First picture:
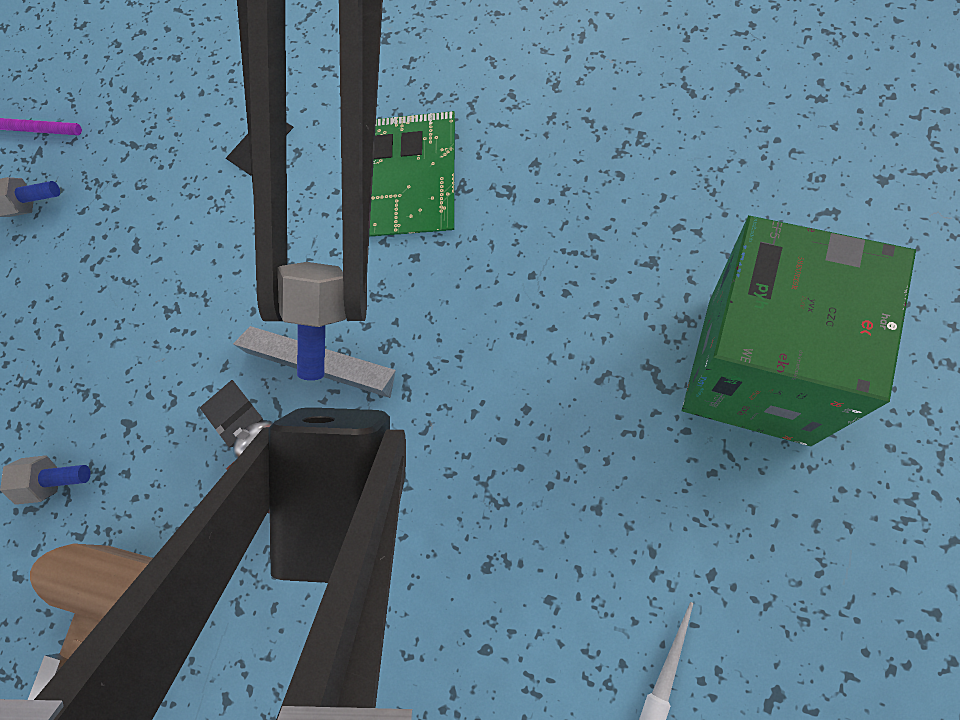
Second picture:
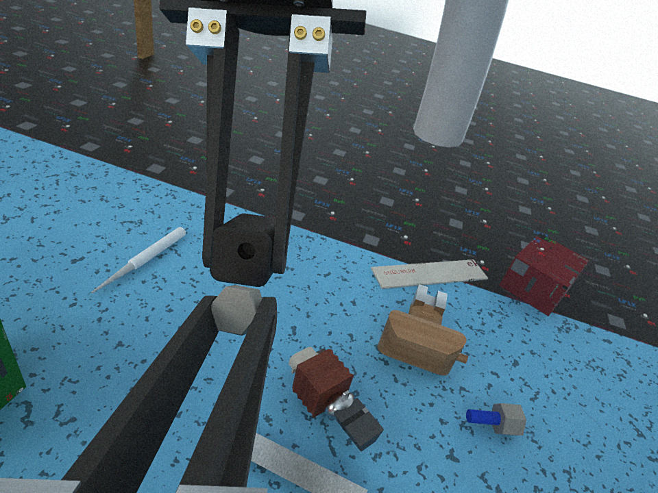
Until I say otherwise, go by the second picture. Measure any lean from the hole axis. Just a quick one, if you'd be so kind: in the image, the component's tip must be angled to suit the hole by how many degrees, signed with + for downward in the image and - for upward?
-15°

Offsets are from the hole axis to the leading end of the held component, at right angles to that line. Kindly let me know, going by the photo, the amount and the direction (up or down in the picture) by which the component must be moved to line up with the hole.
Up, 21.5 mm

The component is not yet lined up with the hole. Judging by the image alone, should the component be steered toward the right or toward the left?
Toward the left

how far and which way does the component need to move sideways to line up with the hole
6.0 mm left

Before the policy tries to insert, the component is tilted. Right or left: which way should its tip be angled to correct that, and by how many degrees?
Left, 4 degrees

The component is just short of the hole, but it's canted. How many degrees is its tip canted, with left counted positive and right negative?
-4°

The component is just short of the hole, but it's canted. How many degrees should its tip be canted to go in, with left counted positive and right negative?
+4°
